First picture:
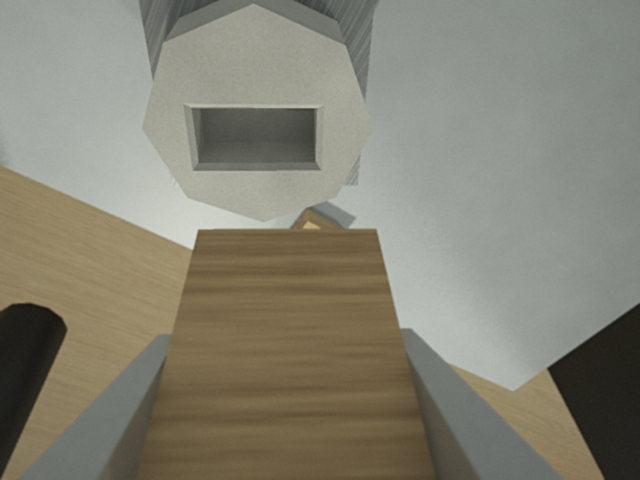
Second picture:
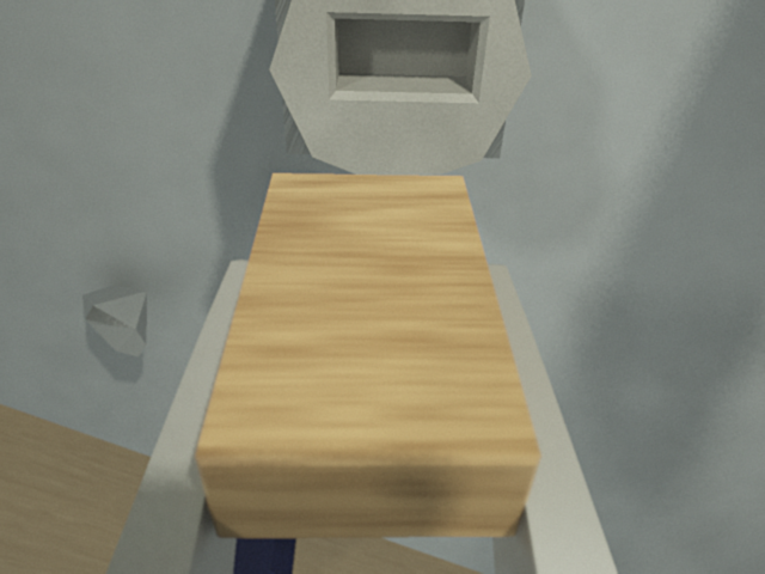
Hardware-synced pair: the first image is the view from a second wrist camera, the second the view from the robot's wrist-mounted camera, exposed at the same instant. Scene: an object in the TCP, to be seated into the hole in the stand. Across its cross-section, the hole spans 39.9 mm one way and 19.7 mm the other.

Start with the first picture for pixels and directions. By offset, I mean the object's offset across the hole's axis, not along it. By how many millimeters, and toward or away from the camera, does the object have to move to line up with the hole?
8.3 mm away from the camera.
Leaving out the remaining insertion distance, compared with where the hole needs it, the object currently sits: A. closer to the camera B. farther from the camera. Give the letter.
A
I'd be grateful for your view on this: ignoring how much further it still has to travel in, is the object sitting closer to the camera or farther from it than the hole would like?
closer
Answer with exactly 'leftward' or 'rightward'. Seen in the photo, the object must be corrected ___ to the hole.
leftward
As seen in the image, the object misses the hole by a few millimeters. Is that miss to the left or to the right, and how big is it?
To the right, 9.4 mm
